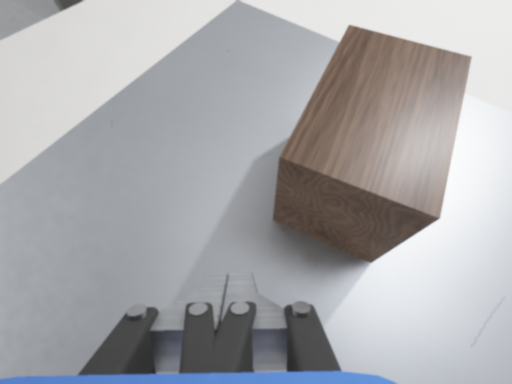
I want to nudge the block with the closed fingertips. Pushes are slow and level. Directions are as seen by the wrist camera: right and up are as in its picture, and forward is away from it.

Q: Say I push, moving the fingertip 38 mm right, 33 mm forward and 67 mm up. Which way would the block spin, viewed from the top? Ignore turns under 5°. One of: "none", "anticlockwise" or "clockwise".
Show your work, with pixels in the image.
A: The push goes from [229, 289] to [320, 114].
In the image, it goes mostly up.
The center of mass is at [360, 147]. Projected to the push's height, it's at [381, 109].
The push's line passes left of the center of mass.
Pushing up, left of the center of mass, turns it clockwise.
Answer: clockwise
